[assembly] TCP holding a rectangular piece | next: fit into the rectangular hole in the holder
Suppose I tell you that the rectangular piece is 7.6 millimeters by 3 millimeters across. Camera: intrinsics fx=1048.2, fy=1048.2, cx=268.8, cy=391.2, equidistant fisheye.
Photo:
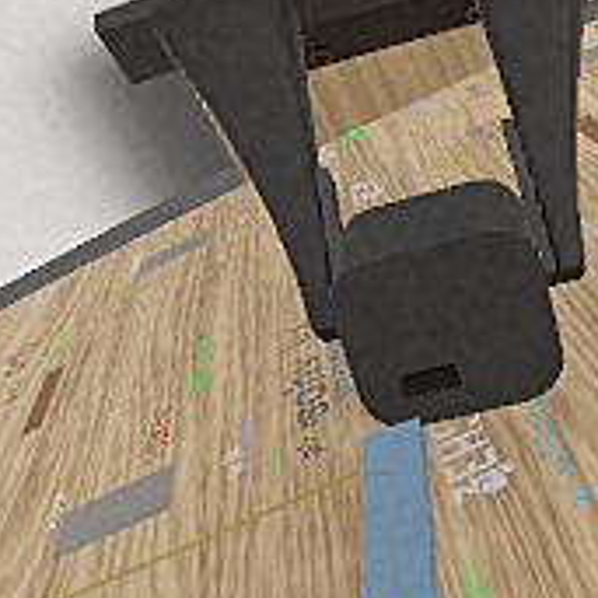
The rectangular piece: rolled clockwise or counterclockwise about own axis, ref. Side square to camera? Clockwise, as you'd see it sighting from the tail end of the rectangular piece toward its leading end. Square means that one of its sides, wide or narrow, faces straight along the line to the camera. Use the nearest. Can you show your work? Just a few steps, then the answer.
Across its leading end, its midline runs from [366, 444] to [422, 427]
Square to the camera, that would run from [364, 437] to [423, 434]
So it's rolled about 17° counterclockwise
Answer: Counterclockwise

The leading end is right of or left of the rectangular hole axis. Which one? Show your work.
Leading end at [394, 435], rectangular hole at [429, 381]
Gap along the axis ≈ 14.0 mm
Pushed straight in, it lands at [395, 383]
Its miss has a component of 33.5 px left
Scale that way ≈ 7.18 px/mm
Offset = 33.5 / 7.18 = 4.7 mm
Answer: Left

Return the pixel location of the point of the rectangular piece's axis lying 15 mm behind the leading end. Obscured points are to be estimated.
[396, 503]

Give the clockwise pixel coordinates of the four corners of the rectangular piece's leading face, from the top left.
[362, 435], [418, 417], [425, 436], [369, 453]

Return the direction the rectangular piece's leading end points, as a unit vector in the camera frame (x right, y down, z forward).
[0.08, -0.48, 0.87]

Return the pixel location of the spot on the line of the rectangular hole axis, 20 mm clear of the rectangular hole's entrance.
[431, 459]
